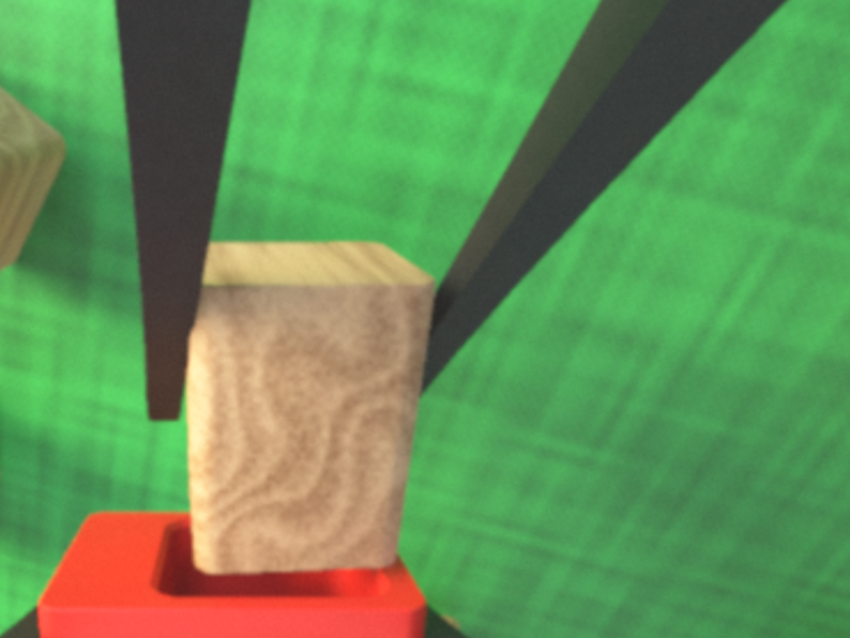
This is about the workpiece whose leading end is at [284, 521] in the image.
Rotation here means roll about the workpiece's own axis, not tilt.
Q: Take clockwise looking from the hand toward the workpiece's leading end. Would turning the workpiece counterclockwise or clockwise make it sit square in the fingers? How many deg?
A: Counterclockwise, 6°
